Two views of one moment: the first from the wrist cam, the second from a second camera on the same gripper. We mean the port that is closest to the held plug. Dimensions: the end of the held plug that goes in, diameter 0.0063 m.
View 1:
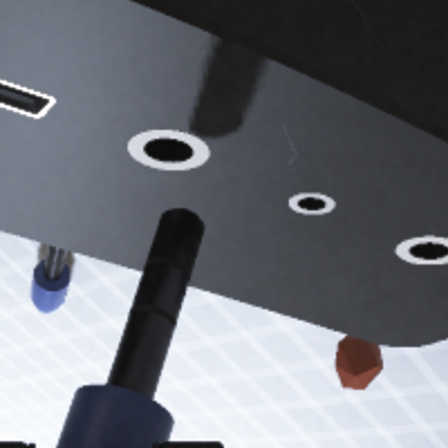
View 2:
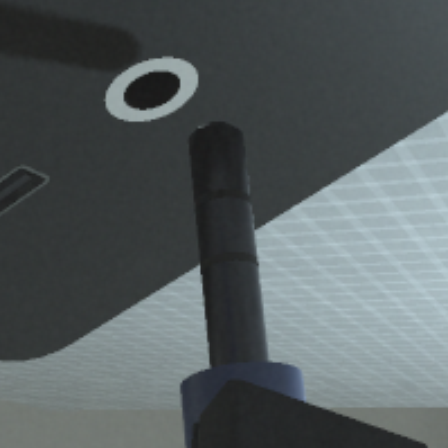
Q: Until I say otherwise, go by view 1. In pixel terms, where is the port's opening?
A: (168, 150)
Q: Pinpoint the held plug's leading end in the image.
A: (184, 217)
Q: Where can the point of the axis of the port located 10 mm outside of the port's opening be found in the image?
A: (162, 215)
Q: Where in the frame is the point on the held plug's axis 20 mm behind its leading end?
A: (145, 340)
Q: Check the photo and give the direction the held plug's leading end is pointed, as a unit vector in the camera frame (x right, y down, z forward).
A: [0.29, -0.86, 0.41]
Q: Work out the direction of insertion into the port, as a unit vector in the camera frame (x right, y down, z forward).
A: [0.11, -0.96, 0.27]
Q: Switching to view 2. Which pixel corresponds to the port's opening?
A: (152, 90)
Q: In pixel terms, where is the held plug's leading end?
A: (215, 131)
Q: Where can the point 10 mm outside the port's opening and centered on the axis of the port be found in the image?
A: (178, 159)
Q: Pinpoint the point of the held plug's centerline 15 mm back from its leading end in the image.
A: (227, 251)
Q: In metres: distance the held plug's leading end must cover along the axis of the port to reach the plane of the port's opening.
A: 0.0081 m
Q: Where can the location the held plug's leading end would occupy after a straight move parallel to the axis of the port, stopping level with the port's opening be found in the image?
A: (193, 75)
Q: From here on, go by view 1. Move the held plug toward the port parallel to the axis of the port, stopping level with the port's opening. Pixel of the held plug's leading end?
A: (188, 166)
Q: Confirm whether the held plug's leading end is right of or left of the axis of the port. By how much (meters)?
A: 0.0030 m right
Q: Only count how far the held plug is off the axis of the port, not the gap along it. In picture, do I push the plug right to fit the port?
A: No
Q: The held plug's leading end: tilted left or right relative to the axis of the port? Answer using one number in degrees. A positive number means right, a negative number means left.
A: +10.2
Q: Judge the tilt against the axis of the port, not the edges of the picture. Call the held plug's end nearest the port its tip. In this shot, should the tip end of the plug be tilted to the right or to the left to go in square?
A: It should be tilted to the left.
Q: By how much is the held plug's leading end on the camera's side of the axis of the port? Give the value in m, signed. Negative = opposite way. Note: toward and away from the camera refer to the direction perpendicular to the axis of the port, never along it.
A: -0.0041
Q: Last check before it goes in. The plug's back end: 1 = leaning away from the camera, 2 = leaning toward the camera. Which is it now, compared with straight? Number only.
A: 2
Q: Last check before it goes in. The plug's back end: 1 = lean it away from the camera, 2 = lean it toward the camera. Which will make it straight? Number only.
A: 1
